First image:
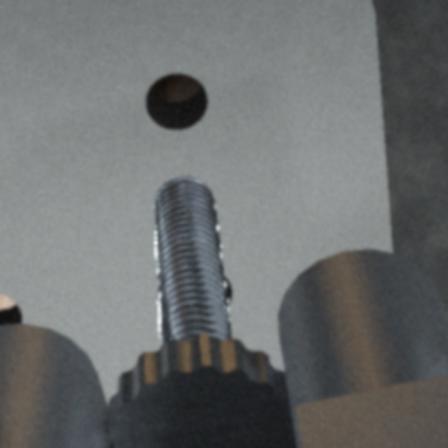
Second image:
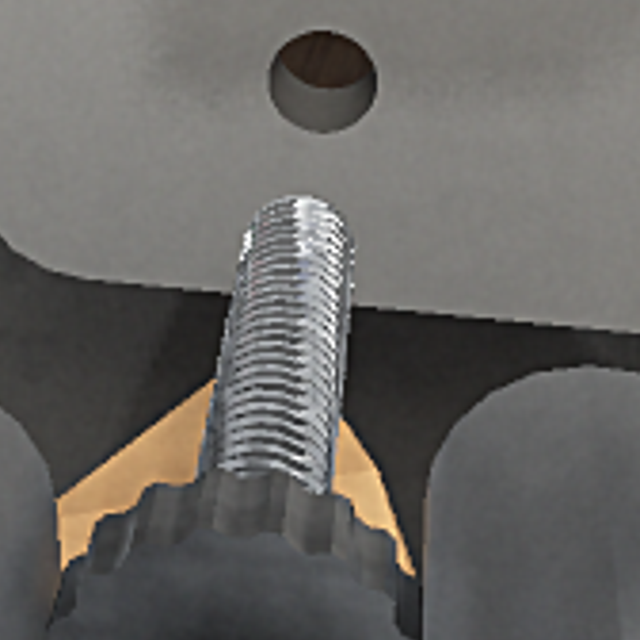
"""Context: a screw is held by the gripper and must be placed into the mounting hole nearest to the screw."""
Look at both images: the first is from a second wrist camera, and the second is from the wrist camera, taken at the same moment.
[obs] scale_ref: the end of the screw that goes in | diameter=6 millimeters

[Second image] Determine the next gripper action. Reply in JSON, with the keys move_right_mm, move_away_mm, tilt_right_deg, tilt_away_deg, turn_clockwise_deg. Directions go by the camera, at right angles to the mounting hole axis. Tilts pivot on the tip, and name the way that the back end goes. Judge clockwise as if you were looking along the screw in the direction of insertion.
{"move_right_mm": 0.0, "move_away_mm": 0.0, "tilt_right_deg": 0, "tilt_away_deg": 0, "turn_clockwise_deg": 0}
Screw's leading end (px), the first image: (184, 202)
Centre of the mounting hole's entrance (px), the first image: (176, 102)
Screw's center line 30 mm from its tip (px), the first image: (199, 382)
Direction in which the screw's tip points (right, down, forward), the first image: [0.01, -0.44, 0.90]
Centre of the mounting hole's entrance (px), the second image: (322, 82)
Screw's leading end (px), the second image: (299, 243)
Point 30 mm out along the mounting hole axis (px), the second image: (291, 302)
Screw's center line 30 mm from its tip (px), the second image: (251, 568)
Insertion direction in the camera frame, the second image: [0.00, -0.37, 0.93]
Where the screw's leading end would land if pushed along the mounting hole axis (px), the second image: (322, 82)
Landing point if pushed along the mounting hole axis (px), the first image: (176, 101)
